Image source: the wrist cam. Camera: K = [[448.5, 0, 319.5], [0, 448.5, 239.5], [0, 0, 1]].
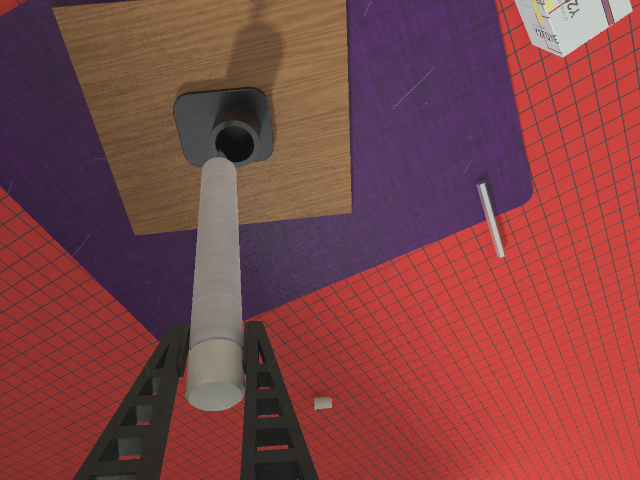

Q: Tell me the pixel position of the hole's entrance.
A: [234, 144]
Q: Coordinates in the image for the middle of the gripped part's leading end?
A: [219, 150]
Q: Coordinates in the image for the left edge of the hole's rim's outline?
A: [215, 140]
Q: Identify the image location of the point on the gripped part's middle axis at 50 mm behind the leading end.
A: [218, 202]
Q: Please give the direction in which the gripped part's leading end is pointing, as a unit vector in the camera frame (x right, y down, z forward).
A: [-0.16, -0.62, 0.76]
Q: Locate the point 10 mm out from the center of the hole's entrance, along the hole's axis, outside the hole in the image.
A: [233, 151]
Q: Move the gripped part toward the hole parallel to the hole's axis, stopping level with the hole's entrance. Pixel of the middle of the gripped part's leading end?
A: [220, 145]
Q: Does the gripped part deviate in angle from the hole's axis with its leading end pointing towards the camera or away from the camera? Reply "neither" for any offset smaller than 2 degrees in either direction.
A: Towards
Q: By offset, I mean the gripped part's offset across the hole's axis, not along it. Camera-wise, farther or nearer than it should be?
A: Farther
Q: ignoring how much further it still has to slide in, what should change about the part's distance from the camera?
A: make it closer
